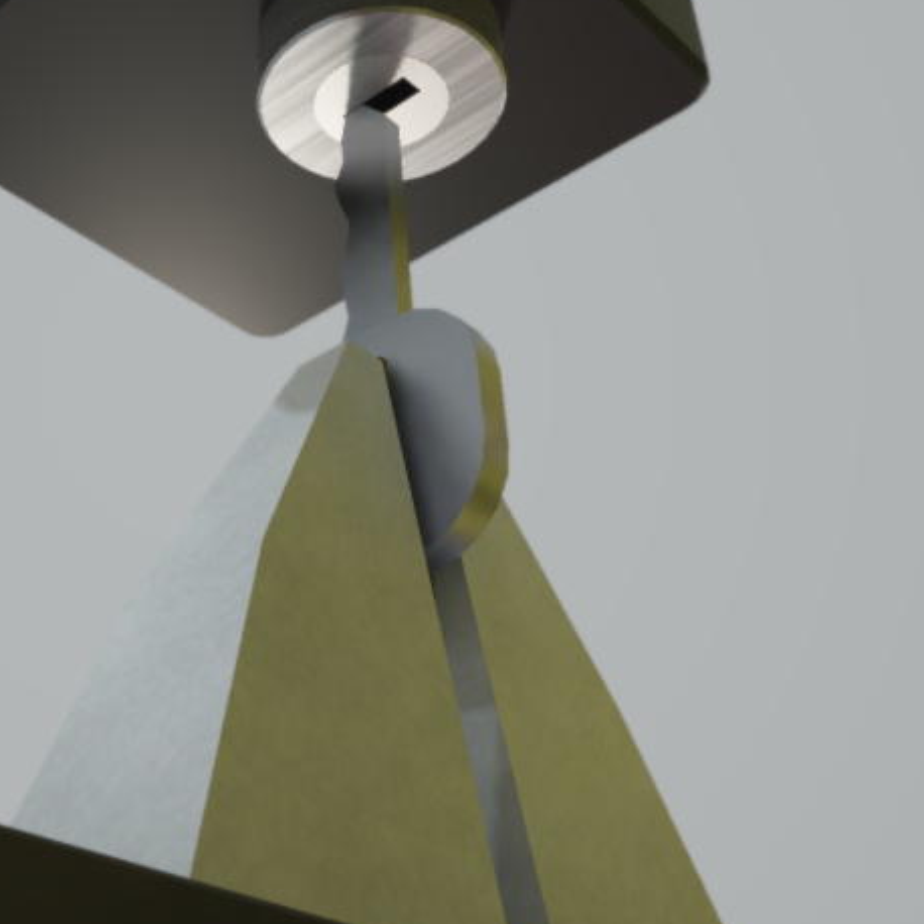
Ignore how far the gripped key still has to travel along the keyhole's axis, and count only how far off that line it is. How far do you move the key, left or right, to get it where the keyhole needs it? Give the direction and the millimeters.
2.1 mm right

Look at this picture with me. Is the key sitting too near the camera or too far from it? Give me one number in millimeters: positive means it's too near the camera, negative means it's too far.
-1.4 mm

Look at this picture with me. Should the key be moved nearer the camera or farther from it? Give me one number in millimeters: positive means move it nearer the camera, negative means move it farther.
+1.4 mm
